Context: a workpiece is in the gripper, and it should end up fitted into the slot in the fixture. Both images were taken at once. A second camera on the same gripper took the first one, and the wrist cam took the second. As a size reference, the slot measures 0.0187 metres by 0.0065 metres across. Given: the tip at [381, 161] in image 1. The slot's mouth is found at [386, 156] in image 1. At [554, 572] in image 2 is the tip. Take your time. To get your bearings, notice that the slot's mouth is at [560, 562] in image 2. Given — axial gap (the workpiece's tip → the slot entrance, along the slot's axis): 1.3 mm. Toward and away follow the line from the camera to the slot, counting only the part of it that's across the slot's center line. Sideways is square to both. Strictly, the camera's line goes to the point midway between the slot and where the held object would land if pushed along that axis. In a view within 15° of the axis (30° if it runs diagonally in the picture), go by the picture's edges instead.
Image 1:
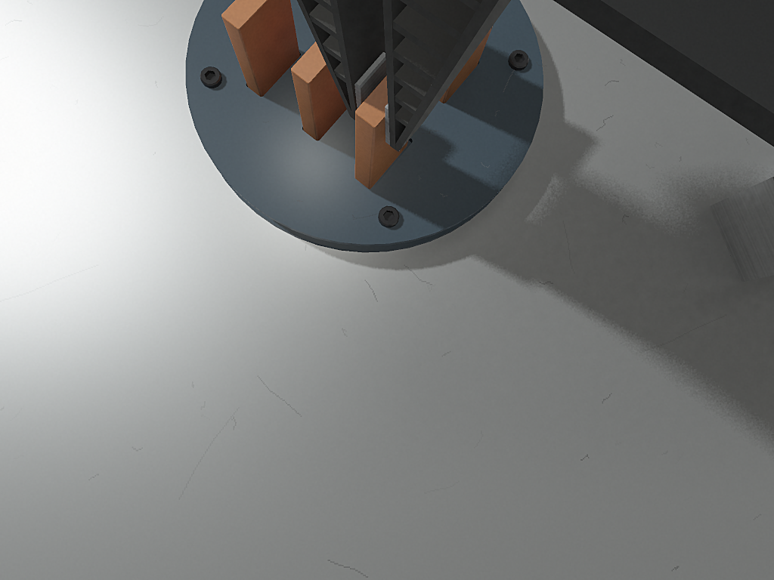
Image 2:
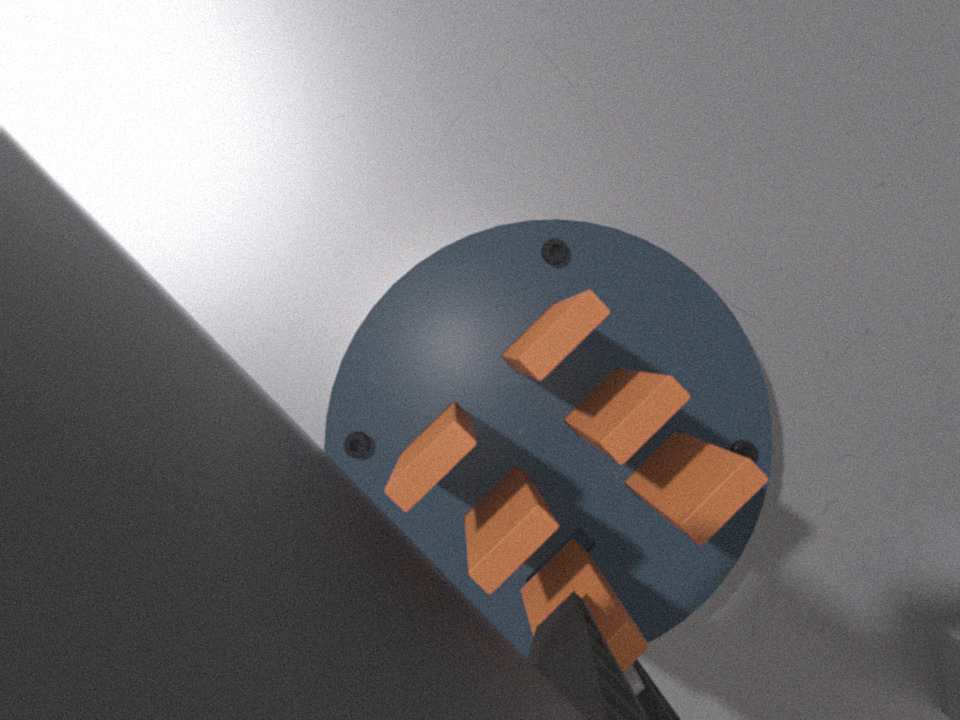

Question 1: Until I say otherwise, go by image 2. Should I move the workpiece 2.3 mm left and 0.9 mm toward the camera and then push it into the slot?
No. That move goes the wrong way. Move the workpiece 2.3 mm right and 0.9 mm toward the camera. Then push it straight in.
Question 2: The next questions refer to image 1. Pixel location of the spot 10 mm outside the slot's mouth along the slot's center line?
[388, 142]
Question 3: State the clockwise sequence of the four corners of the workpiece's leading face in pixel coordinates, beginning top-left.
[392, 133], [407, 145], [369, 190], [354, 177]
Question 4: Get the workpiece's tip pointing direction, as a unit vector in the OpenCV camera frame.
[-0.06, 0.15, 0.99]
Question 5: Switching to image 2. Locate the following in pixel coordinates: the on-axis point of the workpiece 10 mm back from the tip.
[563, 591]
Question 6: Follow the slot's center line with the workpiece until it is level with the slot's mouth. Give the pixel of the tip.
[553, 569]
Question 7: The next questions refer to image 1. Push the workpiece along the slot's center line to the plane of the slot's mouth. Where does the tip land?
[381, 163]
